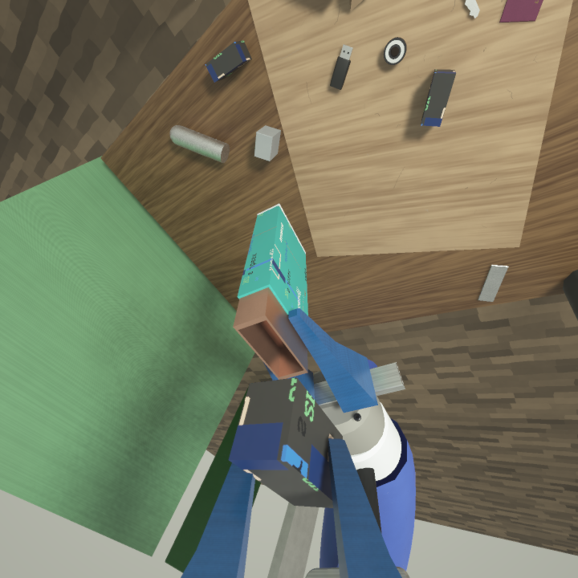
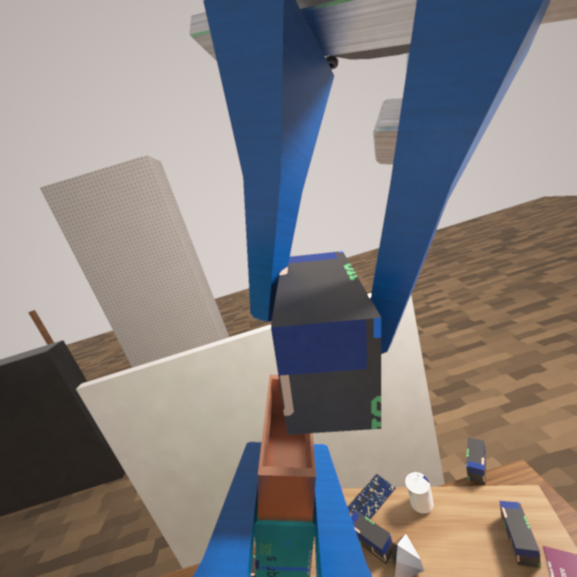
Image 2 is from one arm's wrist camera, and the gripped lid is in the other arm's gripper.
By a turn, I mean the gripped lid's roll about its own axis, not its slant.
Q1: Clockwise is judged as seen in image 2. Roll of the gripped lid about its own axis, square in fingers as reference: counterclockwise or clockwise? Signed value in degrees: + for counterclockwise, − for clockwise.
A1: +26
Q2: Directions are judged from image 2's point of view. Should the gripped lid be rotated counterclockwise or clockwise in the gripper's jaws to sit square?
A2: Clockwise
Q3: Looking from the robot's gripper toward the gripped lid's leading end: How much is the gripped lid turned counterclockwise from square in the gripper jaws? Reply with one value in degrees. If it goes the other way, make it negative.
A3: +26
